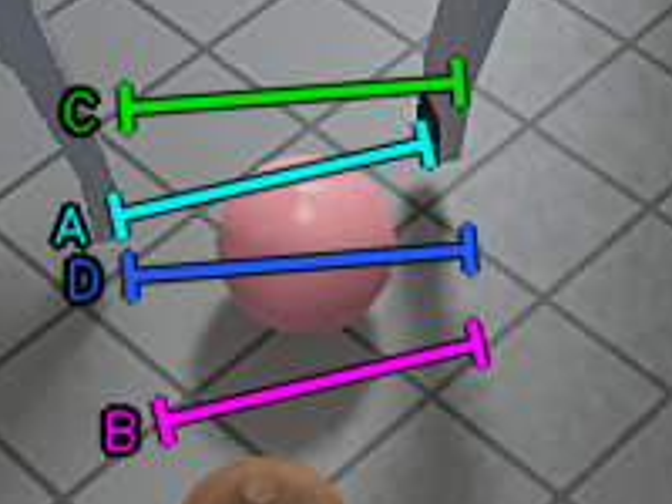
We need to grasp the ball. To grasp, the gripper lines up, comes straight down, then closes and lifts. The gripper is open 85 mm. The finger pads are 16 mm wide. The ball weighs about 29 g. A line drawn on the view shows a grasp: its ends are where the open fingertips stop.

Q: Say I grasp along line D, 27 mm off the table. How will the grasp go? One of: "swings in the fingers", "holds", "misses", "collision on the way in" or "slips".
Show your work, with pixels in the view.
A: Open fingertips: (129, 276) and (468, 249)
Way in: clear.
The fingers overlap it by 19 mm from their tips.
Width at the pads: 43 mm
Once gripped, the pads press on it about 10° from head-on.
Weight: about 29 g
Center of mass: (305, 245), 9 mm horizontally from the middle of where it's gripped
The pads can hold that.
Answer: holds
